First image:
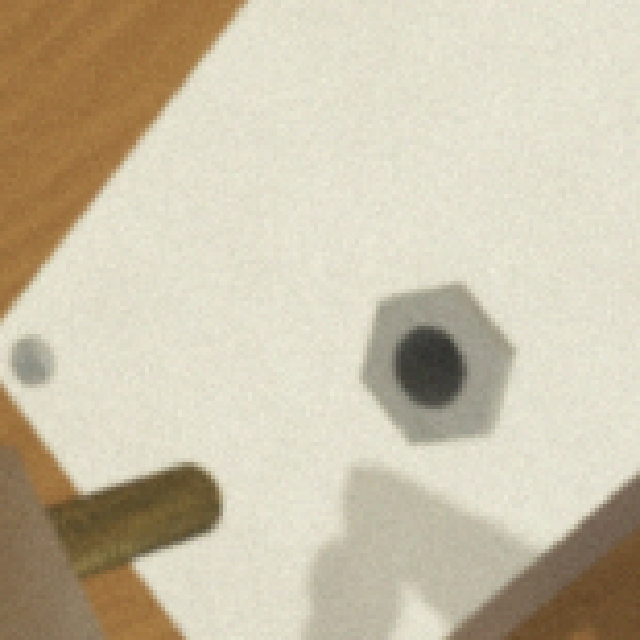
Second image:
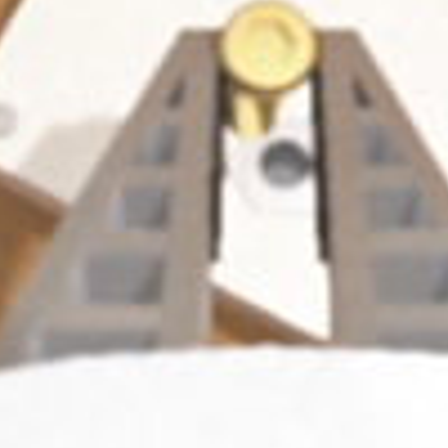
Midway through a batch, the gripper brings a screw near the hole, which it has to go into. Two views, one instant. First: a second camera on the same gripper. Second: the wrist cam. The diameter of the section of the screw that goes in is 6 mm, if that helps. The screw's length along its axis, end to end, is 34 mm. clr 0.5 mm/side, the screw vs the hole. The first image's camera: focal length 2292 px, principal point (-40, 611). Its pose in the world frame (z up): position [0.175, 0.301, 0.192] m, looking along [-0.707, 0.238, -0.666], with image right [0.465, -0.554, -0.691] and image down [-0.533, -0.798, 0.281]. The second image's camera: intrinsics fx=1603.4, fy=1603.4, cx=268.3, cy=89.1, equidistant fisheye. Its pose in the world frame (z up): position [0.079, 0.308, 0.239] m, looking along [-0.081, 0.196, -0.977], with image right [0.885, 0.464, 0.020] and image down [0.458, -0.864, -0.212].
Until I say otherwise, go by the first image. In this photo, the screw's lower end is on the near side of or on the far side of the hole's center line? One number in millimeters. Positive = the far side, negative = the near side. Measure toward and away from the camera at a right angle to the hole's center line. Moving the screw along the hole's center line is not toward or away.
3.7
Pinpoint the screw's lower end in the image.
(194, 498)
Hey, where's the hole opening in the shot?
(429, 367)
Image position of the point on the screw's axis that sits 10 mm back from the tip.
(111, 527)
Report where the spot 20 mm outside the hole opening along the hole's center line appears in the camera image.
(287, 421)
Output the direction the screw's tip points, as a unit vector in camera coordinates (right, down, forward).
[0.69, -0.24, 0.69]
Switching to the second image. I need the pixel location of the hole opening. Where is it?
(284, 164)
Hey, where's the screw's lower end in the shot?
(250, 116)
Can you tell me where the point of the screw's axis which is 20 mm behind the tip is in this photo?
(260, 77)
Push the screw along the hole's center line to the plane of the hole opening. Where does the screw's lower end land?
(248, 159)
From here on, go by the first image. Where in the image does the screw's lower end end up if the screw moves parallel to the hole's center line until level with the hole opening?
(407, 413)
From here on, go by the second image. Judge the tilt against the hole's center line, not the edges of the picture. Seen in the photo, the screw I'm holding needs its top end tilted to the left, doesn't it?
Yes
